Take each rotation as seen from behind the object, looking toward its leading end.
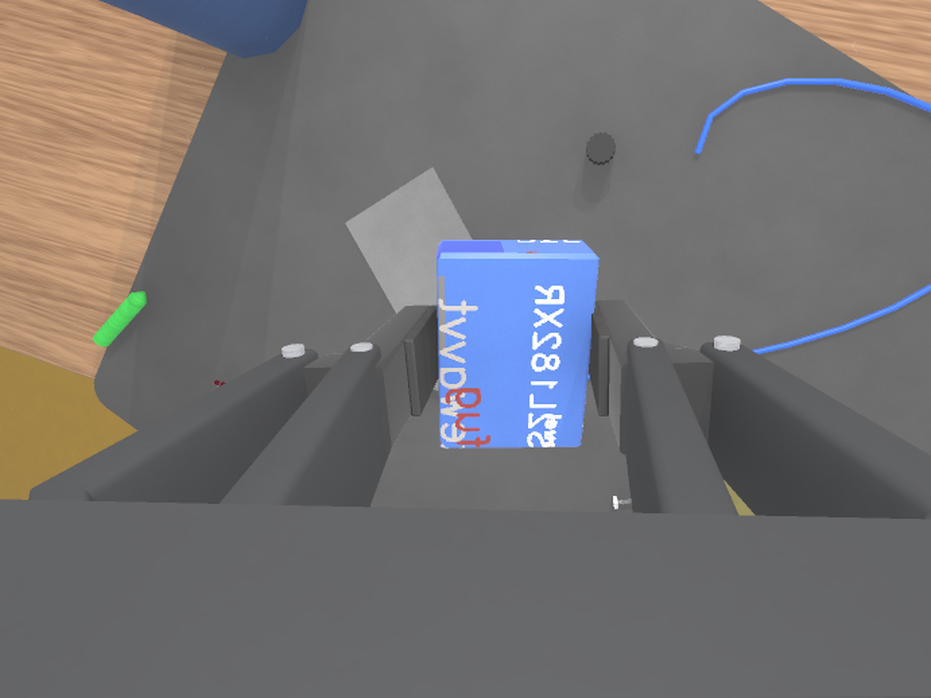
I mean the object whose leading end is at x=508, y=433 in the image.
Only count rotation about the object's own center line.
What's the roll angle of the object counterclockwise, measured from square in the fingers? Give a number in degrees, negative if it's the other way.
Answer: 8.1
